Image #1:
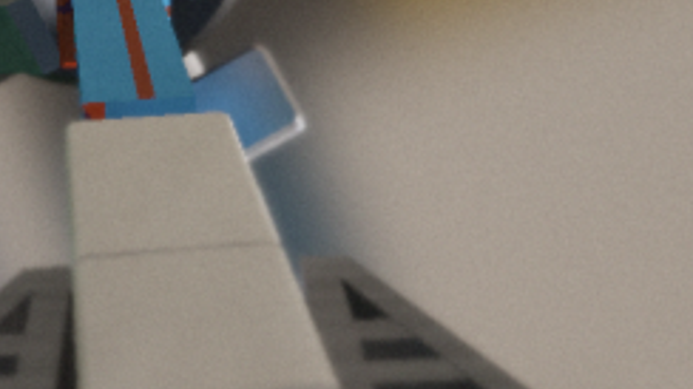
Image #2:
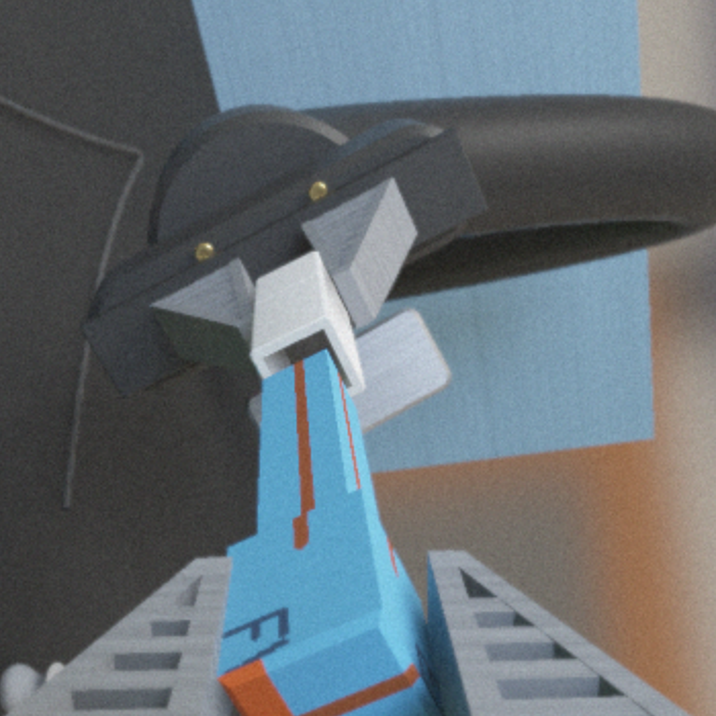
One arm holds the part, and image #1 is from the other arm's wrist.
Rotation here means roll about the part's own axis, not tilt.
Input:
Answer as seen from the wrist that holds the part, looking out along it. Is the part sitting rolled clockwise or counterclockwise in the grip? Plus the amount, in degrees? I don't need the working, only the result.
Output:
Counterclockwise, 24°
